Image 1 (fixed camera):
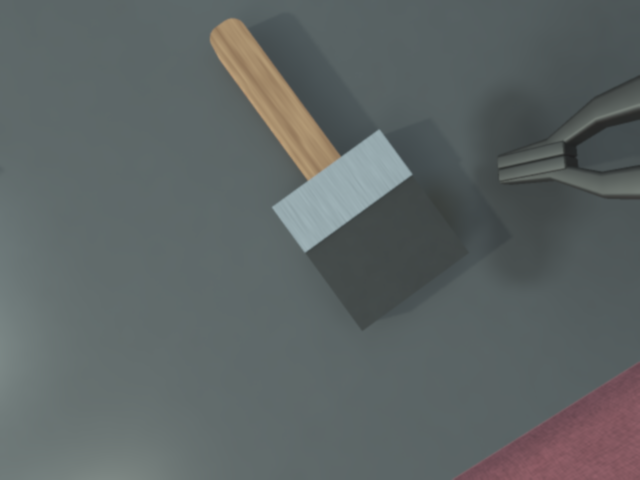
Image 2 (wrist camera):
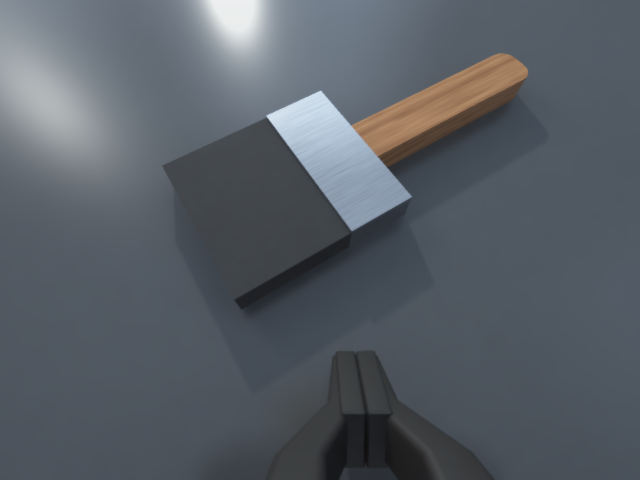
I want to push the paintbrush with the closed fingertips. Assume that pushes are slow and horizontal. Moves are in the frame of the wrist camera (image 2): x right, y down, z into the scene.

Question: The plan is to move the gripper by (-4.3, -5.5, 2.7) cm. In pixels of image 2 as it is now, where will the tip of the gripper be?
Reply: (232, 198)

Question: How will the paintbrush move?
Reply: It slides, and turns clockwise by about 25° (seen from above).
